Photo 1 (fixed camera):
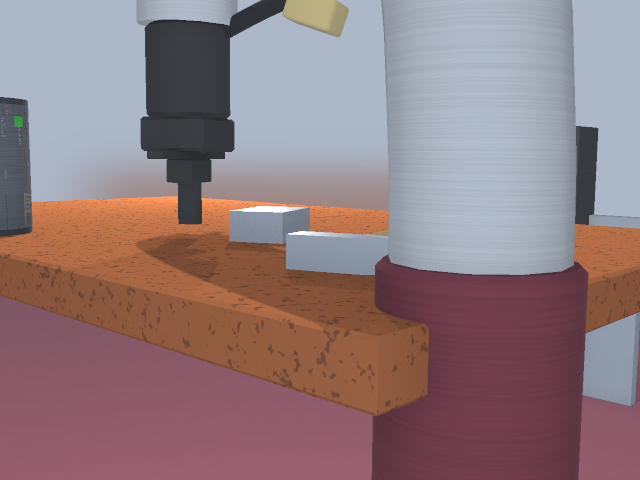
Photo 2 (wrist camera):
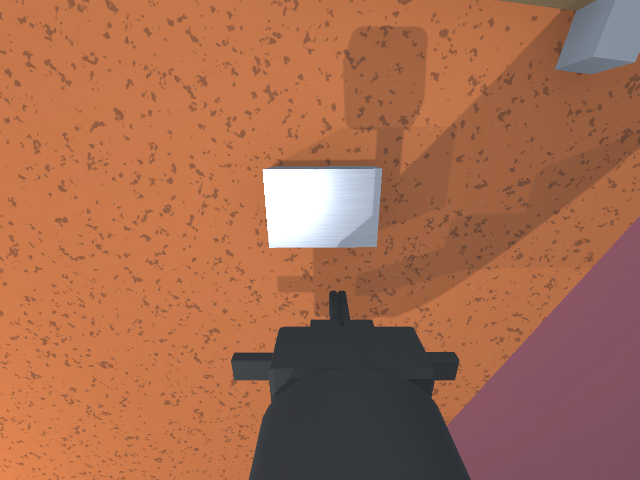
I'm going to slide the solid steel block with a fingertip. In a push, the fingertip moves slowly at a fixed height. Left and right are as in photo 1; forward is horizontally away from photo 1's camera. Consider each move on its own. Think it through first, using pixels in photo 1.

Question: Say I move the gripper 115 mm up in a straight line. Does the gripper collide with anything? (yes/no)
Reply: Path of the gripper's tip: (190, 223) to (188, 79)
Height above the table: 10 mm to 125 mm
Nothing is in the way.
Answer: no

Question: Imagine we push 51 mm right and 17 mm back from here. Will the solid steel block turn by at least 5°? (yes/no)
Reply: Center of mass: (271, 223)
Path: (190, 223) to (251, 226)
Looking along the push, its line passes 10 mm right of the center of mass.
Pushing on the right turns it counterclockwise.
Answer: yes

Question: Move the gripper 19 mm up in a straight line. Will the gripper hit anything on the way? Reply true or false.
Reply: Path of the gripper's tip: (190, 223) to (189, 201)
Height above the table: 10 mm to 29 mm
Nothing is in the way.
Answer: false
